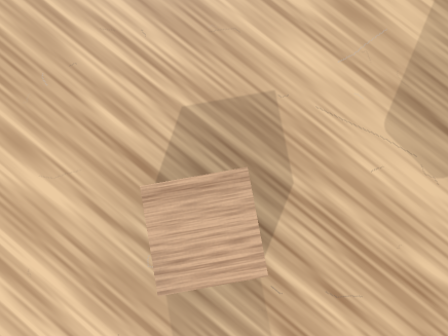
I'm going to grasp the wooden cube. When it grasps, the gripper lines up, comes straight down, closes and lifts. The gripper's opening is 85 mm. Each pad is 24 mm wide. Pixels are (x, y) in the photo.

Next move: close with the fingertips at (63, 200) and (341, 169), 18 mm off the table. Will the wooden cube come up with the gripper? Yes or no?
Yes
